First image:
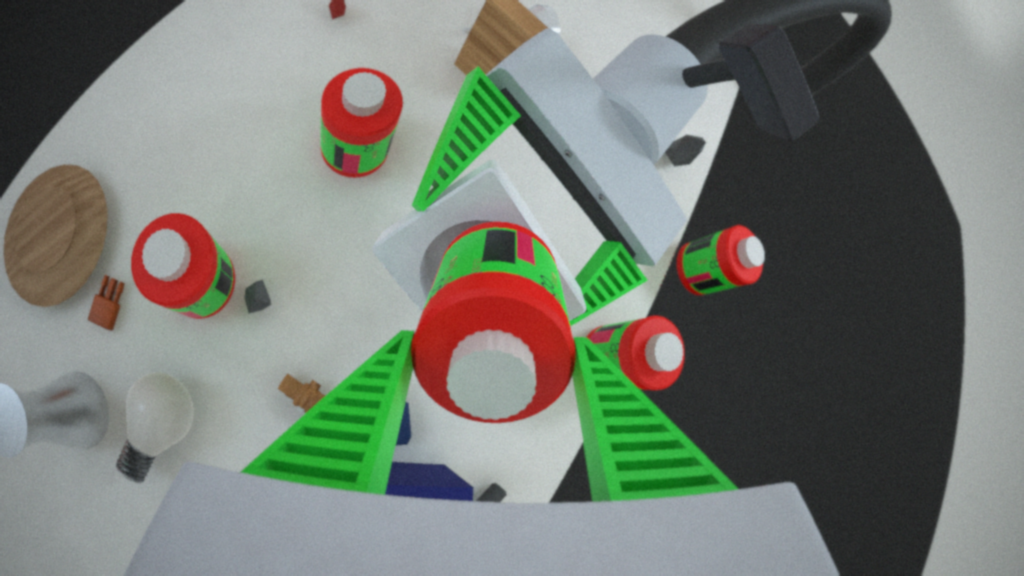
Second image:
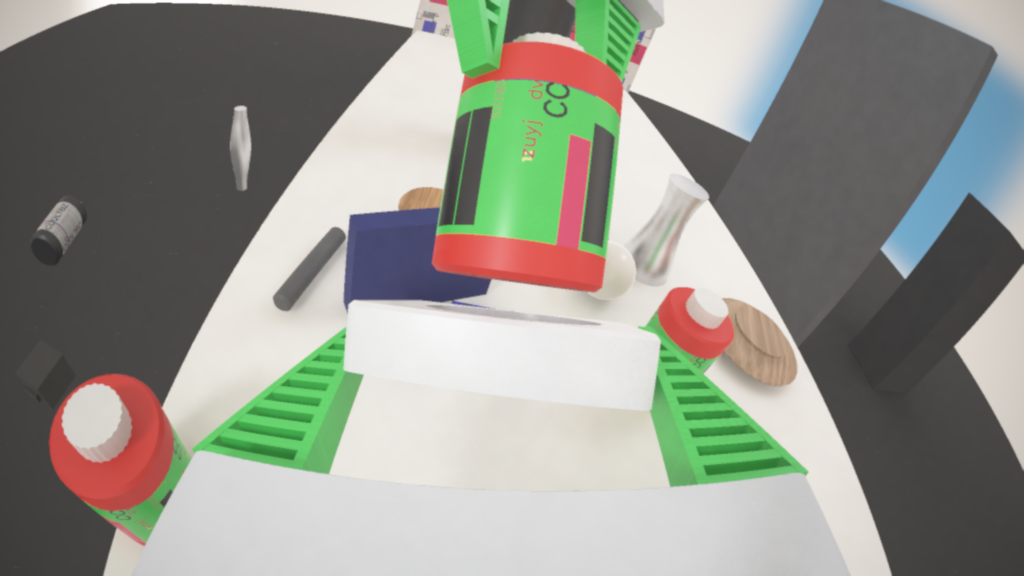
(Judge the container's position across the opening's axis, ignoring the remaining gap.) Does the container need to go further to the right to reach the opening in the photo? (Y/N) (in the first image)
N

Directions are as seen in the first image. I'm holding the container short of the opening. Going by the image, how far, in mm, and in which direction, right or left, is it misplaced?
9.0 mm, right

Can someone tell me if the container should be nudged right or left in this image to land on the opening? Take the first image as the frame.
It should be nudged left.

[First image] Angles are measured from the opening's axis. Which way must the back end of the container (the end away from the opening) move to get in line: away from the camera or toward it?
Away from the camera

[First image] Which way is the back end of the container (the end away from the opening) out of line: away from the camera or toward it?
Toward it

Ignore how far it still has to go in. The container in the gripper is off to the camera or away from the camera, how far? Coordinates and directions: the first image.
To the camera, 7.9 mm.
